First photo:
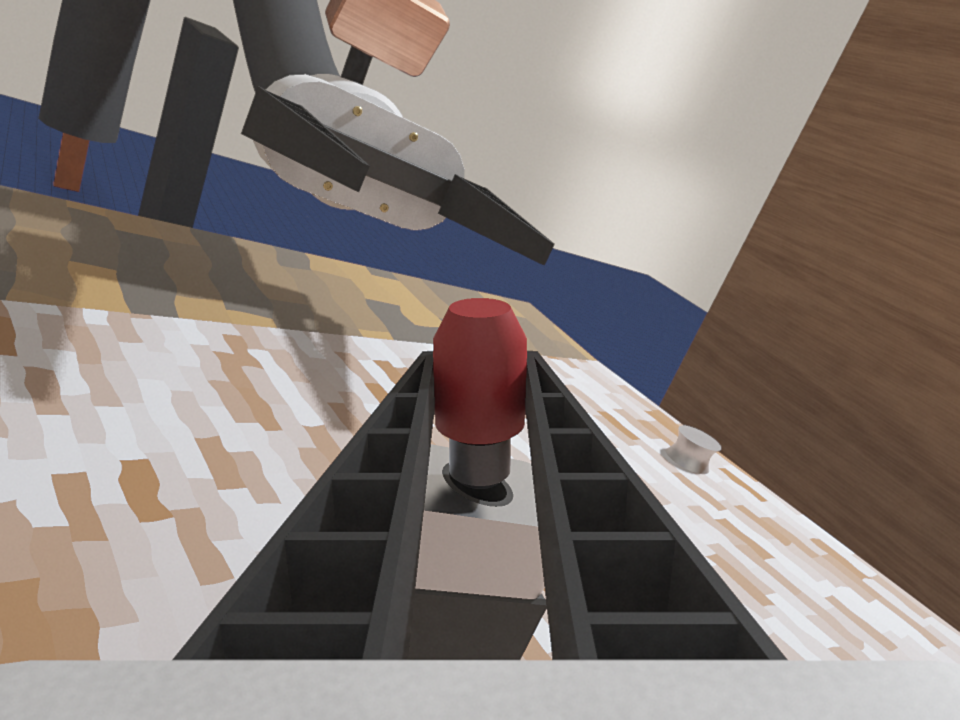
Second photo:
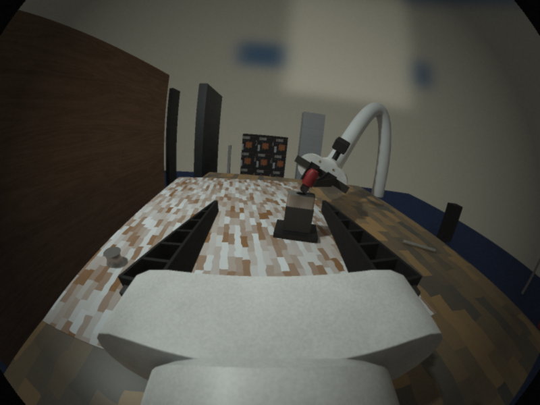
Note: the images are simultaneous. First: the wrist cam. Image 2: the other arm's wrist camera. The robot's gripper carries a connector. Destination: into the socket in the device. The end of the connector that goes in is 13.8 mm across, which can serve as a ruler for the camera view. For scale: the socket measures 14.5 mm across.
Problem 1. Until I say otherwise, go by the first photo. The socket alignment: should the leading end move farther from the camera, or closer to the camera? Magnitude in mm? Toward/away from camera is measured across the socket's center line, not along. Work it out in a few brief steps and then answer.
The first photo: leading end at (480, 477), socket at (477, 483)
The second photo: leading end at (302, 191), socket at (301, 193)
Let g be the gap along the axis, d the offset away from the first photo's camera, and s the offset to the right in the first photo
s ≈ -0.1 mm
In the first photo it looks 1.3 mm out along the axis: 0.89 g + 0.47 d = 1.3
In the second photo it looks 4.3 mm out along the axis: 0.97 g - 0.23 d + 0.12 s = 4.3
Solving: g = 3.5 mm, d = -3.9 mm
Answer: 3.9 mm farther
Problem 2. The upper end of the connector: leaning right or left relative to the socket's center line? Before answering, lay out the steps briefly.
Leading end at (480, 477)
30 mm back along its center line: (480, 354)
If it were straight, that would be at (531, 362)
The difference has a component of 49.4 px left
At about 4.71 px/mm, that's 49.4 / 4.71 = 10.5 mm
Its upper end leans asin(10.5 / 30) = 20° that way, so its leading end points right
Answer: Left
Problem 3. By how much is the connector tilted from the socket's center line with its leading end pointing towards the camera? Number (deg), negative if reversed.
-6
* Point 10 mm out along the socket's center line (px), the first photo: (493, 447)
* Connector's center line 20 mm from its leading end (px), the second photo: (308, 181)
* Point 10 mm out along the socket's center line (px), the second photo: (302, 187)
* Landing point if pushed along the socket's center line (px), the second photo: (302, 193)
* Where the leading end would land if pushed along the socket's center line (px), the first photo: (474, 490)
